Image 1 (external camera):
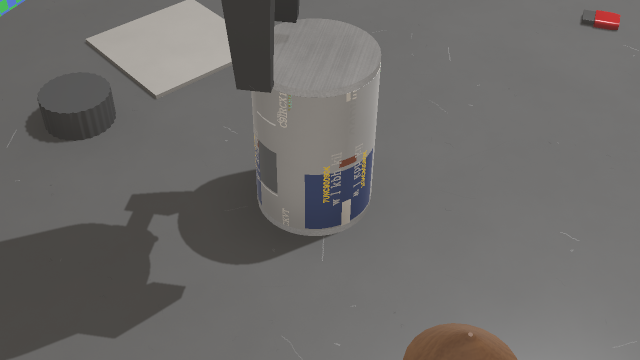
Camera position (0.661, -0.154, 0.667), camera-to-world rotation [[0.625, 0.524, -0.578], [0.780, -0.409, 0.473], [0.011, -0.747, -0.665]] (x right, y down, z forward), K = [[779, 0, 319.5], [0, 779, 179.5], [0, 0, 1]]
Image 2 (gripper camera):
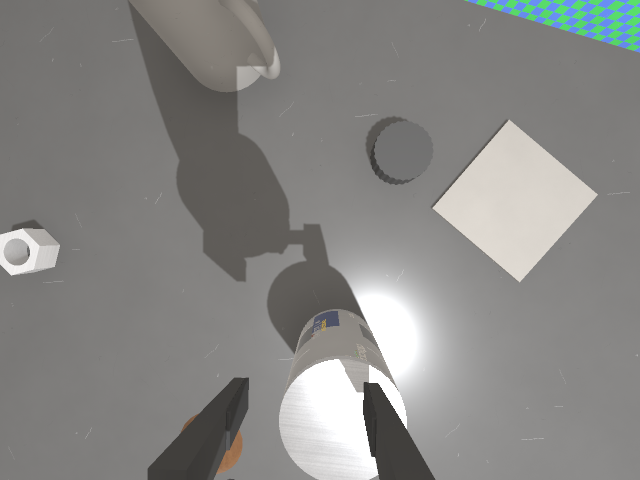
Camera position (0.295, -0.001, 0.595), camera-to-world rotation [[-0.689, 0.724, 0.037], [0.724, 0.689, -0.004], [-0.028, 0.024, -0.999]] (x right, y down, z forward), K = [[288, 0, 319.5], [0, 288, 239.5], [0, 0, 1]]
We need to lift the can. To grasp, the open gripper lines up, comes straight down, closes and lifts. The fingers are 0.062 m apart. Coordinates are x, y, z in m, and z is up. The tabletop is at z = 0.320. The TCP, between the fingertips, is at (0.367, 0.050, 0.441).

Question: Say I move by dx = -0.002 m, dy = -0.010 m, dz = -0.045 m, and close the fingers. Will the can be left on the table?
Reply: Yes.

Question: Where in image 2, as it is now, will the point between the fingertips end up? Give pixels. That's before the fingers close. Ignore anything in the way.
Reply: (301, 346)

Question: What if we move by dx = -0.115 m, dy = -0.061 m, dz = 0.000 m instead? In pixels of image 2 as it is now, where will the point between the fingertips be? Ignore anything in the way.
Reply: (371, 162)

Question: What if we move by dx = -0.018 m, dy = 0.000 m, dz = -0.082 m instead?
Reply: (328, 323)

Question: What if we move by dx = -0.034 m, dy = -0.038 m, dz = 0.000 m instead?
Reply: (298, 301)

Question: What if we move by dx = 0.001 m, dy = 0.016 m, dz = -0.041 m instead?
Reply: (325, 378)

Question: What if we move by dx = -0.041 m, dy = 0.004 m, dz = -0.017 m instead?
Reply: (360, 335)

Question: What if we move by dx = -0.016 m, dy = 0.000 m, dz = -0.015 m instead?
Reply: (326, 362)
